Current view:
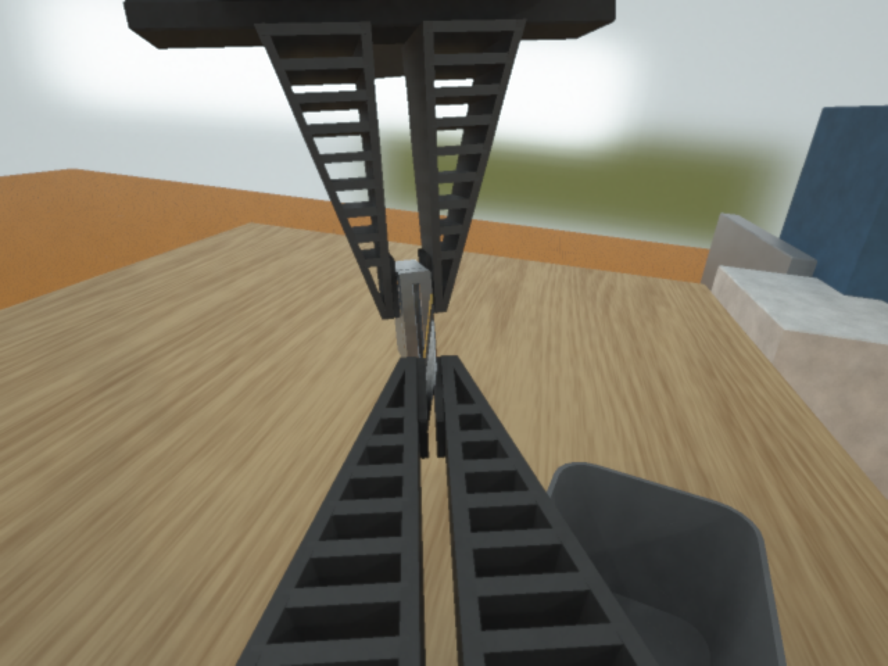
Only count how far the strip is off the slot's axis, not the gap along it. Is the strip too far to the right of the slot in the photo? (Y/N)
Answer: N
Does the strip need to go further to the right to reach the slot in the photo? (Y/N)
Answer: Y
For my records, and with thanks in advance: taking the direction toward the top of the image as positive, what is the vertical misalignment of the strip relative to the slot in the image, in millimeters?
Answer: +3.9 mm
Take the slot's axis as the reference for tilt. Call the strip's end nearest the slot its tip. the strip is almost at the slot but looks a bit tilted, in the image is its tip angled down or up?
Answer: its tip is angled up.
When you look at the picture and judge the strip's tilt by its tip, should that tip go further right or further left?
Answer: The tip should go further left.
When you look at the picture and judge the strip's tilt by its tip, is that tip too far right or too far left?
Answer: The tip is too far right.
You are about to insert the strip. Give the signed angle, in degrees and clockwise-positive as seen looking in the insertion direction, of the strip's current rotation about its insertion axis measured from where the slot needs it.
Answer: +7°
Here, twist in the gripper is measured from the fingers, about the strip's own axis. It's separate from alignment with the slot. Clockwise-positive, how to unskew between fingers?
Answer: -7°
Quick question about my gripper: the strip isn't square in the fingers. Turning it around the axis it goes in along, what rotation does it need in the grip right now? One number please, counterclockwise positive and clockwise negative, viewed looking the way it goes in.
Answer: 7°
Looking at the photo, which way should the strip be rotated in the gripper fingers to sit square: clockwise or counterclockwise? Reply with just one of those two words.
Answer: counterclockwise
